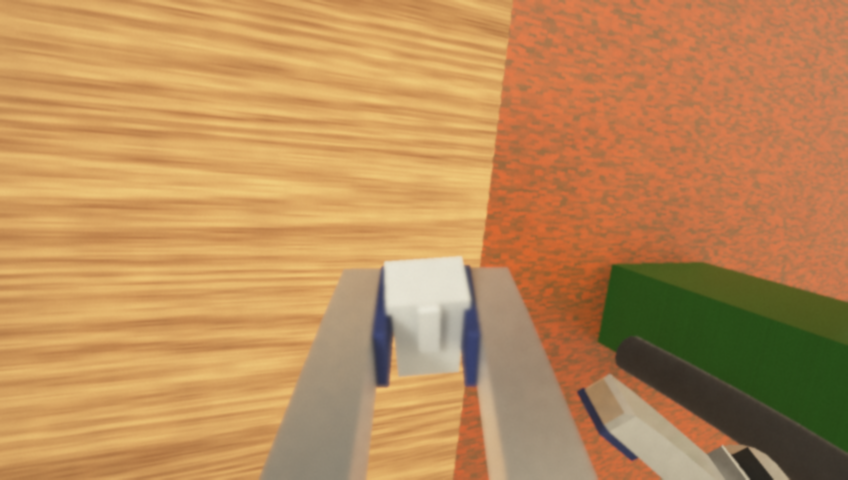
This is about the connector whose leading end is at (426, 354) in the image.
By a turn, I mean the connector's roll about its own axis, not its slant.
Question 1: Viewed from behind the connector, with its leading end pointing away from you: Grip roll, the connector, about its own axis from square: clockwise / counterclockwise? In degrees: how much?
5° counterclockwise
